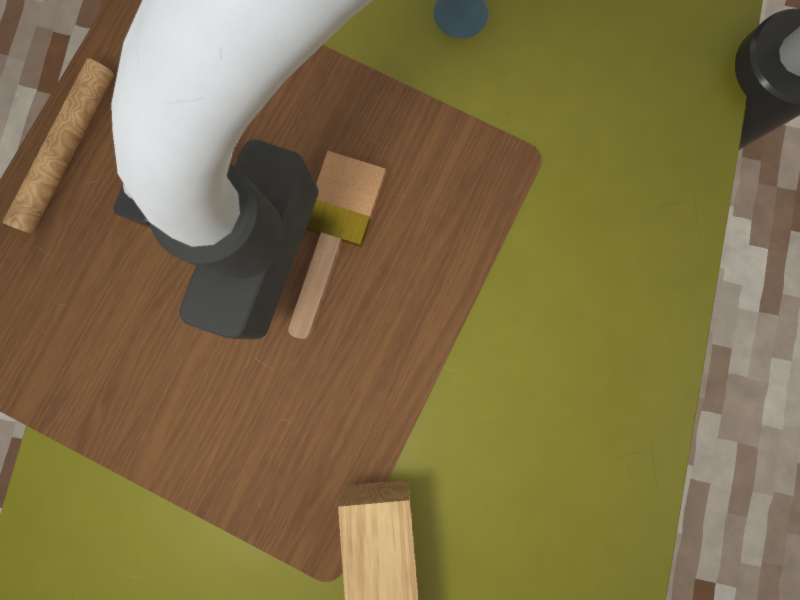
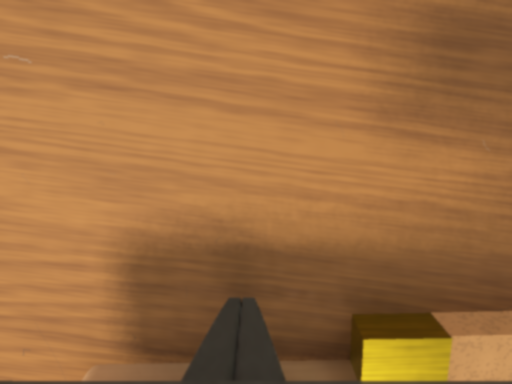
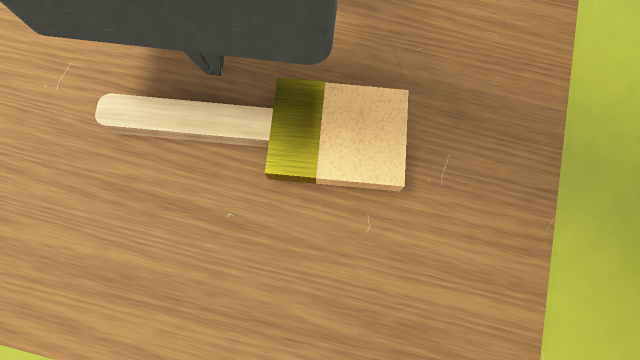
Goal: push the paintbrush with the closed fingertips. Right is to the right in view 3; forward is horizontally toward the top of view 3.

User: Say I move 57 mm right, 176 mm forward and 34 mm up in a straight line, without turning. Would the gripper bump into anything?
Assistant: No.
